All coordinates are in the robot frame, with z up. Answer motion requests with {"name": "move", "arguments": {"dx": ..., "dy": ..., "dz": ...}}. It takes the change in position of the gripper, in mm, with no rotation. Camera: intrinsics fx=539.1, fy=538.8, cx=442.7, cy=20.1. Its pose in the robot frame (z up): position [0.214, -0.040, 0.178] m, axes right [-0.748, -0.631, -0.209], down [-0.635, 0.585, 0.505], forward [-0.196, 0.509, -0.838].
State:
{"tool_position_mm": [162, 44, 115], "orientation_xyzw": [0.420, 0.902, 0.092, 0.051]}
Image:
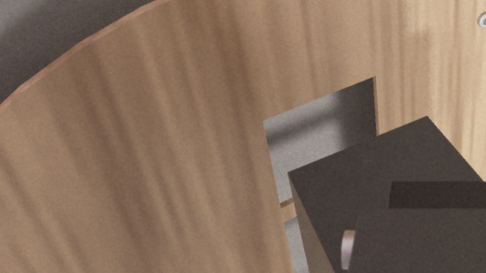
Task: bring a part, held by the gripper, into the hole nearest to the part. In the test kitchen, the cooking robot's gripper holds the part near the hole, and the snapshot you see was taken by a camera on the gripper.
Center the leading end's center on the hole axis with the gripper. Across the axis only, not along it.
{"name": "move", "arguments": {"dx": -8, "dy": 6, "dz": -3}}
